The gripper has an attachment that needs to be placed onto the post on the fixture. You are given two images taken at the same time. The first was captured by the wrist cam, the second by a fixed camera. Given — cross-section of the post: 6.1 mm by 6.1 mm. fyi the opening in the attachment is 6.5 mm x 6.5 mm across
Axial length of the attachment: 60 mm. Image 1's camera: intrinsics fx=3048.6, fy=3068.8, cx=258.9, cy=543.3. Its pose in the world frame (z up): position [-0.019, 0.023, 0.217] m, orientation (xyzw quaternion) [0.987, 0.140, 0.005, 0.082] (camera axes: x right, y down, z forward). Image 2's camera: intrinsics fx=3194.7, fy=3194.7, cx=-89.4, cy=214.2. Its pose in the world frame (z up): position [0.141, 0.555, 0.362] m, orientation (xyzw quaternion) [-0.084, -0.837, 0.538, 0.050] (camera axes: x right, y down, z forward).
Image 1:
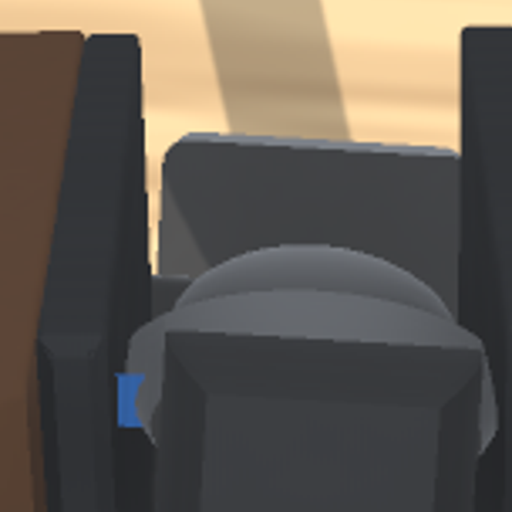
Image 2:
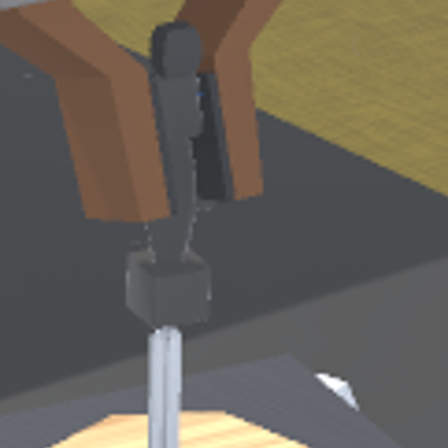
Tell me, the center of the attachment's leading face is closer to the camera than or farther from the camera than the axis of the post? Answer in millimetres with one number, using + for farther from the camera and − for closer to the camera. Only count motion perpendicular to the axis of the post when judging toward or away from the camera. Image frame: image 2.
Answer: 0

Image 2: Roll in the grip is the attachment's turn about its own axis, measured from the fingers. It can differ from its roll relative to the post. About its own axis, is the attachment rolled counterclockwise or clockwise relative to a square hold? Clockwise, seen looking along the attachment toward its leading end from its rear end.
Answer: clockwise
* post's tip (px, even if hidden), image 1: (314, 275)
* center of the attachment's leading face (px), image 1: (311, 285)
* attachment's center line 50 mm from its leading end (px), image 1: (316, 432)
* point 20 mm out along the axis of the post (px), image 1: (316, 316)
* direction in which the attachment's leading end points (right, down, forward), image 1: [0.01, -0.16, 0.99]
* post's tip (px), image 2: (166, 329)
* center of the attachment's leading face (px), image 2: (167, 312)
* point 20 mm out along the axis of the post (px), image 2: (169, 237)
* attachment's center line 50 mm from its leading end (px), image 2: (174, 75)
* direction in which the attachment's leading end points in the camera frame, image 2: [0.01, 0.91, 0.42]
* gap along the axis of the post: 4 mm
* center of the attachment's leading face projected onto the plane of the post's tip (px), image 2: (167, 328)
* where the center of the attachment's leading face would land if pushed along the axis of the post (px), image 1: (310, 278)

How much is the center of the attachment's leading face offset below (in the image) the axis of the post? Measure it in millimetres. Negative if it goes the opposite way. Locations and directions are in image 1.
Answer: 0

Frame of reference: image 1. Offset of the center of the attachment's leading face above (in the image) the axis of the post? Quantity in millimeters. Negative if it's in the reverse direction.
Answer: 0
